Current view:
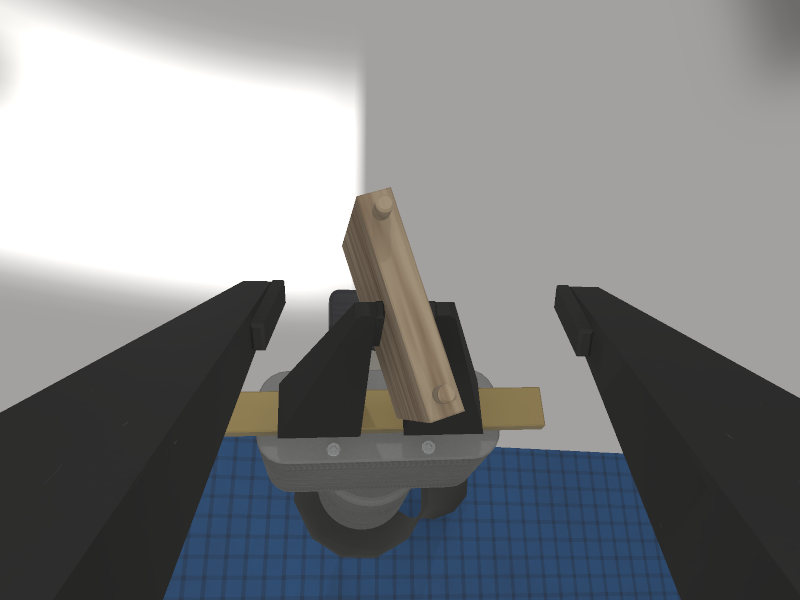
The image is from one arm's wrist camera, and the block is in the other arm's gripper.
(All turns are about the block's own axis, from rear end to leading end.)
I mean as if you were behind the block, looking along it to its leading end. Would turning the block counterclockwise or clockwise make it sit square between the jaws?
counterclockwise
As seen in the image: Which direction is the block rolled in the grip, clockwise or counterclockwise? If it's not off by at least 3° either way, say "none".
counterclockwise
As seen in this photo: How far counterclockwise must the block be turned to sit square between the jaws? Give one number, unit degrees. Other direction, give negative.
-17.1
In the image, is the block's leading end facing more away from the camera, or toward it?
toward
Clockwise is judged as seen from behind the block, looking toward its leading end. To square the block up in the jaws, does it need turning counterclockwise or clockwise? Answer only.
counterclockwise
